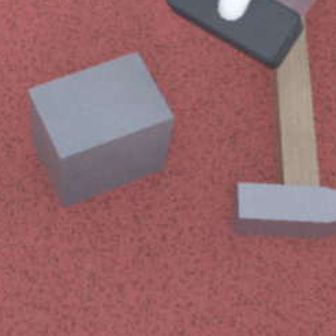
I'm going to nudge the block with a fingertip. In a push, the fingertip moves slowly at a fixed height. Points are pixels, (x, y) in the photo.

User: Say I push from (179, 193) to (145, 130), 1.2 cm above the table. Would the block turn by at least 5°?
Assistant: Yes.
